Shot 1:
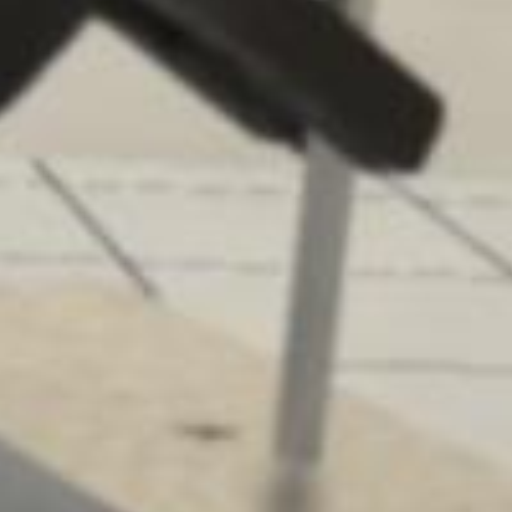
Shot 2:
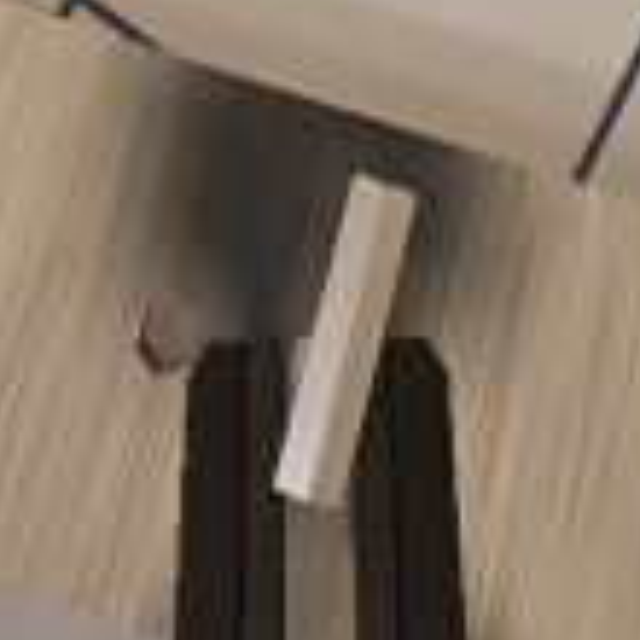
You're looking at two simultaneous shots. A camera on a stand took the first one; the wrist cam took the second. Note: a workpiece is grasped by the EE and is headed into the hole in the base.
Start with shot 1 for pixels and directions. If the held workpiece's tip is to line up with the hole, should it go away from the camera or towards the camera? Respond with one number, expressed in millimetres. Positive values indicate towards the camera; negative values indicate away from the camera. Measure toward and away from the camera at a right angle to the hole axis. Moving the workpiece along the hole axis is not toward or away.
-8.1
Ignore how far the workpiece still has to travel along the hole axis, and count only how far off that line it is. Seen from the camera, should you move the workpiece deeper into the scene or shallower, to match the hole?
Deeper
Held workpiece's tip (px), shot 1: [296, 457]
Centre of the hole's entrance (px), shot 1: [205, 429]
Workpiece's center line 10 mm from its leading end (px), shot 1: [313, 309]
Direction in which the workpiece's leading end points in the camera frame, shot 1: [-0.07, 0.92, 0.38]
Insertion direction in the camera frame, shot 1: [-0.07, 0.92, 0.38]
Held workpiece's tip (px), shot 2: [317, 362]
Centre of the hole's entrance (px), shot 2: [168, 335]
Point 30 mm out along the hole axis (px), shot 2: [125, 398]
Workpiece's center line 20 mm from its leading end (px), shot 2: [318, 405]
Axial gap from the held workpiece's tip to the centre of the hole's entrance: 0.7 mm
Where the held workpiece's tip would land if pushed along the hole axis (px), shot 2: [317, 360]
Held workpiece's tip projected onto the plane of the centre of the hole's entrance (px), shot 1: [295, 467]
